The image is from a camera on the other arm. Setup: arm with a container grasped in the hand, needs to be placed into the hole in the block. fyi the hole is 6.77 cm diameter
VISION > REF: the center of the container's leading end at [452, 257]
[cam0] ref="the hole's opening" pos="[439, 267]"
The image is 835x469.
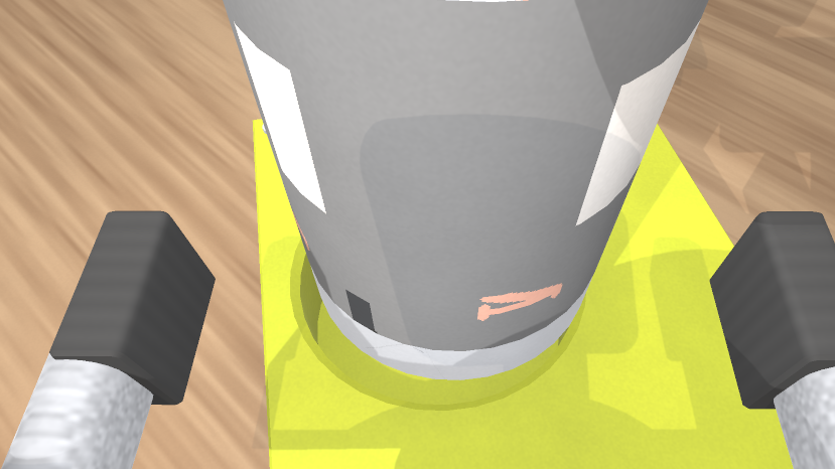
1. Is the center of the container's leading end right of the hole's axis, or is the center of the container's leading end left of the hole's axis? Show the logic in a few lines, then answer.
Bottom at [452, 257], hole at [439, 267]
Gap along the axis ≈ 7.7 mm
Pushed straight in, it lands at [451, 275]
Its miss has a component of 12.3 px right
Scale that way ≈ 4.12 px/mm
Offset = 12.3 / 4.12 = 3.0 mm
So: Right

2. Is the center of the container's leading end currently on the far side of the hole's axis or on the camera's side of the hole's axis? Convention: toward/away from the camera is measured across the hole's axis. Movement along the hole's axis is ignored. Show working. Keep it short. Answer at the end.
Bottom at [452, 257], hole at [439, 267]
Gap along the axis ≈ 7.7 mm
Pushed straight in, it lands at [451, 275]
Its miss has a component of 8.1 px towards the camera
Scale that way ≈ 3.46 px/mm
Offset = 8.1 / 3.46 = 2.3 mm
So: Camera's side
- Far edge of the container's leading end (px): [453, 166]
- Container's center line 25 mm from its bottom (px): [454, 184]
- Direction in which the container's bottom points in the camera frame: [-0.02, 0.57, 0.82]
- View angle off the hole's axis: 33 deg
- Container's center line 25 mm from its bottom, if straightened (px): [454, 184]
